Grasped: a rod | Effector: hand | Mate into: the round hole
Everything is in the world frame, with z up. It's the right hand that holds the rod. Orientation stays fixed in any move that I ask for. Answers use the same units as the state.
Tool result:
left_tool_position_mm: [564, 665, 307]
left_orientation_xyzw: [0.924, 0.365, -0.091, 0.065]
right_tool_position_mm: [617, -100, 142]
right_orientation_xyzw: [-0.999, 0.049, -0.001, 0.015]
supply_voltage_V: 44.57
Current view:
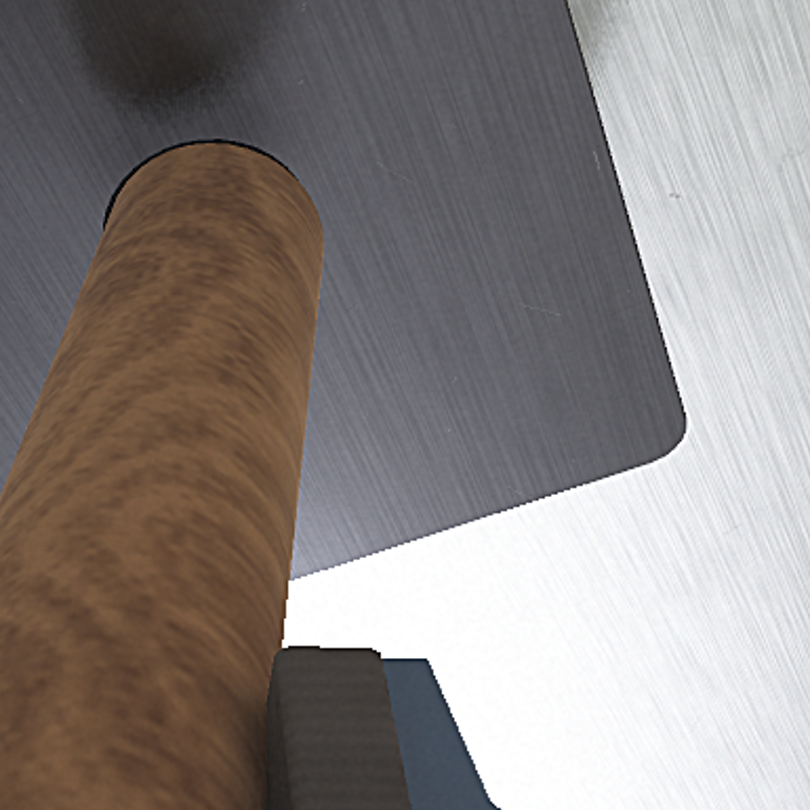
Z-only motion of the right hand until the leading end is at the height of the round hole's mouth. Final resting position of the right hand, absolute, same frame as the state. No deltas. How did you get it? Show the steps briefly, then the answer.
Now at [617, -100, 142]
Move by [0, 0, -10]
x: 617 + 0 = 617
y: -100 + 0 = -100
z: 142 - 10 = 132
Answer: [617, -100, 132]
